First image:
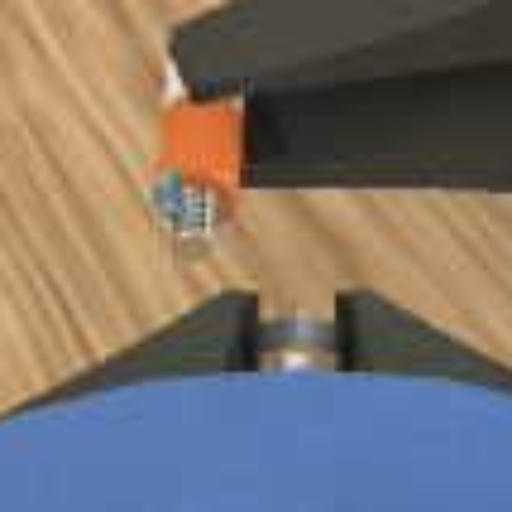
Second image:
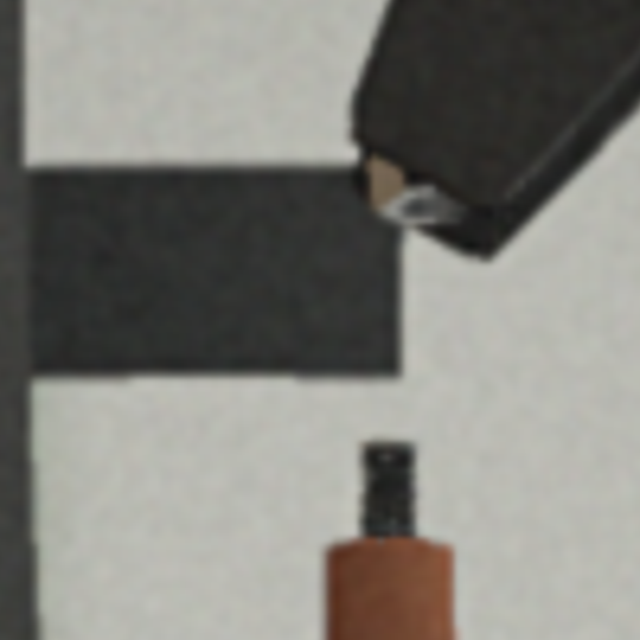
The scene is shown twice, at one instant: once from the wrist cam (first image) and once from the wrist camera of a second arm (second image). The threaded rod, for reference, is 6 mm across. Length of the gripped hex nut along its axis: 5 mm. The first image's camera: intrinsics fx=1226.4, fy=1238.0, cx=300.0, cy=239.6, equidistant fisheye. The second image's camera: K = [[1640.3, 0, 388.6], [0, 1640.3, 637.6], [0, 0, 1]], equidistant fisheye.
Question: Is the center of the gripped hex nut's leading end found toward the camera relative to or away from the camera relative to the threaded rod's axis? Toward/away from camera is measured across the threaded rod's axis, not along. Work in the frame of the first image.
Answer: toward
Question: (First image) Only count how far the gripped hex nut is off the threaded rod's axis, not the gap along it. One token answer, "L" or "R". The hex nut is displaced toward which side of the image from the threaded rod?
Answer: R
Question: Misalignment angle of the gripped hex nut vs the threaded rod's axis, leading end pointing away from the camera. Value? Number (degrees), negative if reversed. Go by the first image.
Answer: -7
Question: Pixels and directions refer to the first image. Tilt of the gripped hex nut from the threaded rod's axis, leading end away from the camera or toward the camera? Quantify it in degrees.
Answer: toward, 7 deg
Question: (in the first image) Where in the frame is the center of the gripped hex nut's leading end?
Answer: (298, 333)
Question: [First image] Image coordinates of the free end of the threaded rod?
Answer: (192, 249)
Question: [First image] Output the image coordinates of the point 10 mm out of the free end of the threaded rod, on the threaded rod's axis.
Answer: (187, 302)
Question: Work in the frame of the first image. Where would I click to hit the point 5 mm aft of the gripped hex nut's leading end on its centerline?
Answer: (298, 366)
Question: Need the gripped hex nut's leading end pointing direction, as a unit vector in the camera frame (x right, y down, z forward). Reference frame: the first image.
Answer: [0.00, -0.79, 0.62]
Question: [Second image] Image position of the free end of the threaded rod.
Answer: (389, 444)
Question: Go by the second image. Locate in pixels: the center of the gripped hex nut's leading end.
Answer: (435, 205)
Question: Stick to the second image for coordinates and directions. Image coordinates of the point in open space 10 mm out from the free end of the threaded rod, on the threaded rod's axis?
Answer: (389, 344)
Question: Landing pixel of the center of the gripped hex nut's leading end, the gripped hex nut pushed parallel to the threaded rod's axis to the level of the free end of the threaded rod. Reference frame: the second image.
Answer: (436, 409)
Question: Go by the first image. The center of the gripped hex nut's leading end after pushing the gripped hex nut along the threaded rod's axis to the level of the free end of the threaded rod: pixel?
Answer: (298, 228)
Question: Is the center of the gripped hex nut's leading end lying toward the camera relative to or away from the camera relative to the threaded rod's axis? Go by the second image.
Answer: toward
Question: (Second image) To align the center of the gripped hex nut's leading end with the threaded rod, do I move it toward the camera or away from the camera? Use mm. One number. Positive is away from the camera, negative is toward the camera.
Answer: 15.1
